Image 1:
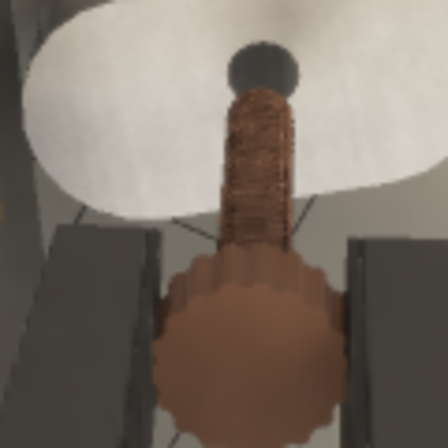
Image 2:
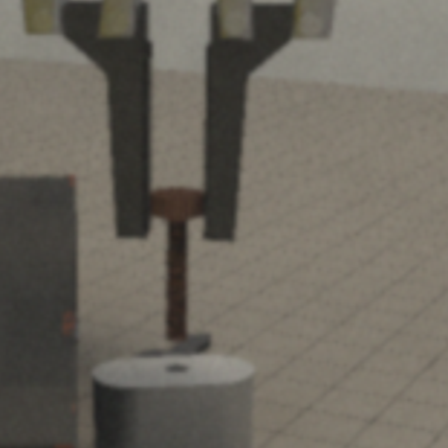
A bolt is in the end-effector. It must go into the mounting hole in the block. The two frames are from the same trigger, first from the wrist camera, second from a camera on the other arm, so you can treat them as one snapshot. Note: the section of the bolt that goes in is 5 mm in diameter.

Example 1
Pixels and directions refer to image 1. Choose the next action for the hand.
It's lined up and straight, so push it straight in.
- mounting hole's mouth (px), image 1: (263, 74)
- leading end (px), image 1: (260, 117)
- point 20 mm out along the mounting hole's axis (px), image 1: (258, 210)
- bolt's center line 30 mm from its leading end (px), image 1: (250, 353)
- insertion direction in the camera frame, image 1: [0.02, -0.34, 0.94]
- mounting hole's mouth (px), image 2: (176, 368)
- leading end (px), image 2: (176, 338)
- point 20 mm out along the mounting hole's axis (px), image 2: (177, 278)
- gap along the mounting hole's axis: 6.7 mm
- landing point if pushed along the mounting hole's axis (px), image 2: (176, 368)
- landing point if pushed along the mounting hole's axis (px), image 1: (261, 75)
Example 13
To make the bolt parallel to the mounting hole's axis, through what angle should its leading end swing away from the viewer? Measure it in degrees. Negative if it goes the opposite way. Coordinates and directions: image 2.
0
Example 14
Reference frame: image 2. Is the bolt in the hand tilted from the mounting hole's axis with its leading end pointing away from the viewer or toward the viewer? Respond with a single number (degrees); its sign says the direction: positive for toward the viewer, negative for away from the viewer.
0
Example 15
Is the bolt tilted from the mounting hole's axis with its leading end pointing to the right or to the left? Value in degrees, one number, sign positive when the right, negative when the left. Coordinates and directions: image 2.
0
